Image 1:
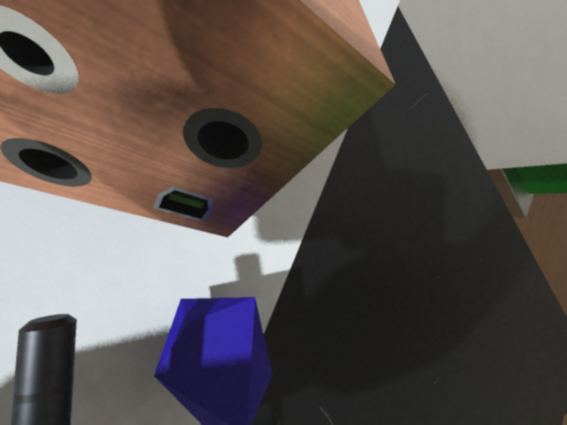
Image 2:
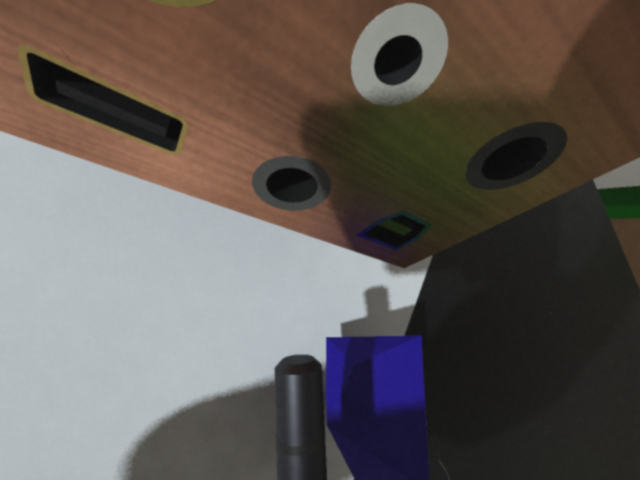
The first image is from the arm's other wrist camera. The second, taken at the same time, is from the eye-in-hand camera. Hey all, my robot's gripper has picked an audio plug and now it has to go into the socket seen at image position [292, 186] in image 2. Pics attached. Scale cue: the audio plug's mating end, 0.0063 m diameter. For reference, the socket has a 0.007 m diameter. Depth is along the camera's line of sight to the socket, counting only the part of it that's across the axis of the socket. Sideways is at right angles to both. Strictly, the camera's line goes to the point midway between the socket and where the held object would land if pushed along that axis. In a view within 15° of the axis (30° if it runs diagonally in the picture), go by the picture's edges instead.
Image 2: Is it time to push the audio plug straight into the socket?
Not yet. Swing the audio plug's rear end 4° to the left and 24° nearer to the camera, pivoting on its tip. Shift the audio plug 1.7 mm to the left and 11.2 mm nearer to the camera. Then slide it straight in.
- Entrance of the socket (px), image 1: [49, 165]
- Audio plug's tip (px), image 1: [49, 317]
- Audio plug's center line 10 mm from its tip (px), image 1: [44, 389]
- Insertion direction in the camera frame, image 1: [-0.01, -0.85, 0.52]
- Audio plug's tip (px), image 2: [298, 359]
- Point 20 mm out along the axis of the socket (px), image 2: [284, 338]
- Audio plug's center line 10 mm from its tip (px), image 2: [300, 440]
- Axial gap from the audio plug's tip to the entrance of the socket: 20.3 mm
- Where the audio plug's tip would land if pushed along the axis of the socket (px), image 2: [301, 231]
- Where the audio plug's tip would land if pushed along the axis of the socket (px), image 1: [100, 205]
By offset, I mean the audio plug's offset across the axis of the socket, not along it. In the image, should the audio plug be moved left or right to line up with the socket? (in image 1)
Left
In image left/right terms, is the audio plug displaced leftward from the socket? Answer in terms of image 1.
No
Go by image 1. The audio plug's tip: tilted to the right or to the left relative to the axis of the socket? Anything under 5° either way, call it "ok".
Left
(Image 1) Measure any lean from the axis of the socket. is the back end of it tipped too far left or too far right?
right
